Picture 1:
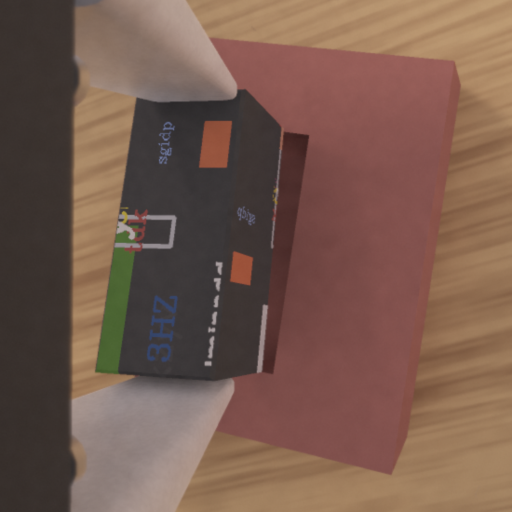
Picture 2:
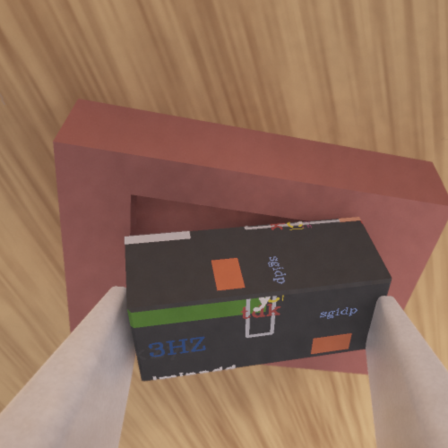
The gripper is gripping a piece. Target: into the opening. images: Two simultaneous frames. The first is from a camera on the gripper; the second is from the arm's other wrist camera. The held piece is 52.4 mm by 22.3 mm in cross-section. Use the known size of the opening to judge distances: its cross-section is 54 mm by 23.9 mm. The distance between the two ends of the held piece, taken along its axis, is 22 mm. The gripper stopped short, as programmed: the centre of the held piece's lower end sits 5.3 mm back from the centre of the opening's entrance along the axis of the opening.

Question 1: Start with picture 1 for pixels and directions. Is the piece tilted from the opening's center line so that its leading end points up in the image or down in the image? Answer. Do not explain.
down

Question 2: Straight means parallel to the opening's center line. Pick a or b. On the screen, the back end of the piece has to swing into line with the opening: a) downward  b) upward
a

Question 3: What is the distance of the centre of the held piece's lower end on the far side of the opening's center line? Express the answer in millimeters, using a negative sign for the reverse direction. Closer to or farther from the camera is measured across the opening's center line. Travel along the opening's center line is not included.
1.2

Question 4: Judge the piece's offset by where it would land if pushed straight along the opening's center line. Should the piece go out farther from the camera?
No

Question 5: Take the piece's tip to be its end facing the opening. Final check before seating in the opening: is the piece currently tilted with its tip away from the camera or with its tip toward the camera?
It is tilted with its tip 3° away from the camera.

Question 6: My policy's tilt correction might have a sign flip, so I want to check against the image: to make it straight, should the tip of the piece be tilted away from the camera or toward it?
The tip should be tilted toward the camera.

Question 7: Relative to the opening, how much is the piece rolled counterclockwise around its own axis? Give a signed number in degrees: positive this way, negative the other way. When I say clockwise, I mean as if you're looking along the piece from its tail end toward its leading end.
8

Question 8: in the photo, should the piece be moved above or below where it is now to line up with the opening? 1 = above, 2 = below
2

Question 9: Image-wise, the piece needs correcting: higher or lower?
Lower
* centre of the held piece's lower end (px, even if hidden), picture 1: x=225, y=243
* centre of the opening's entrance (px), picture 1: x=242, y=246
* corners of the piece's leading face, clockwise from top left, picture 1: x=194, y=133, x=281, y=132, x=260, y=368, x=165, y=362
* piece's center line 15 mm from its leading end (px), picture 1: x=191, y=232
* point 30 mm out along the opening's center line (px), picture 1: x=164, y=253
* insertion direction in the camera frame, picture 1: [0.20, 0.02, 0.98]
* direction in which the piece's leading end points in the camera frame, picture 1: [0.16, 0.21, 0.96]
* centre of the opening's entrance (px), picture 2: x=243, y=252
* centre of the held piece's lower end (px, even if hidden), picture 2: x=246, y=262
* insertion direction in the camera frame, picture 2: [-0.06, -0.68, 0.73]
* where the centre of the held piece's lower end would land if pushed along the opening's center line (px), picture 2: x=246, y=248
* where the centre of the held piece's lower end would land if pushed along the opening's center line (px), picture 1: x=236, y=243

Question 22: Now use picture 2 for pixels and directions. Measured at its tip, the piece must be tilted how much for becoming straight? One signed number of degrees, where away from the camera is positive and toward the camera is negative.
+2°

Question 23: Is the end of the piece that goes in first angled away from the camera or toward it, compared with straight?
toward
